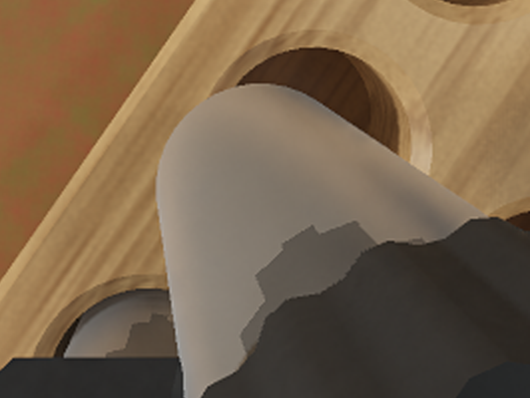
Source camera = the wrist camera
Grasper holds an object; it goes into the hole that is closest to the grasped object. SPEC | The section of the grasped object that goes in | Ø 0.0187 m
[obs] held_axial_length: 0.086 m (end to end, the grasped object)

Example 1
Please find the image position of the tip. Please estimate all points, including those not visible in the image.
(257, 184)

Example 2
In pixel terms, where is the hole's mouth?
(314, 148)

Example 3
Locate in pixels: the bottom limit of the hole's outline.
(314, 248)

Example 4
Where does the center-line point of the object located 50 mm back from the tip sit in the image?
(362, 350)

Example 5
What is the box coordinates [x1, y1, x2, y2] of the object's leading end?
[166, 93, 347, 274]

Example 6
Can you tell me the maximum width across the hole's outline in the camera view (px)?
201 px

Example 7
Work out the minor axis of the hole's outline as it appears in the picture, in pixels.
198 px

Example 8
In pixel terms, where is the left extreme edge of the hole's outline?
(214, 148)

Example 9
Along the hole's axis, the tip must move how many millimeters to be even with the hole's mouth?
Can't tell exactly from nearly end-on: about 5 to 19 mm. A side view would settle it.

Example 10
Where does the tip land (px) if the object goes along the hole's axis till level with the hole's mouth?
(254, 163)

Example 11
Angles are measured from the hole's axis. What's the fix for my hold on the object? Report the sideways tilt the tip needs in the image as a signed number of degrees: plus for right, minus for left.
5°

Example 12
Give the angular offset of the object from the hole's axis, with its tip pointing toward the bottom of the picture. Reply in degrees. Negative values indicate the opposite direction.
-1

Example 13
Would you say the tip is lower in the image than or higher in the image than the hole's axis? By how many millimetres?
Lower, 2 mm
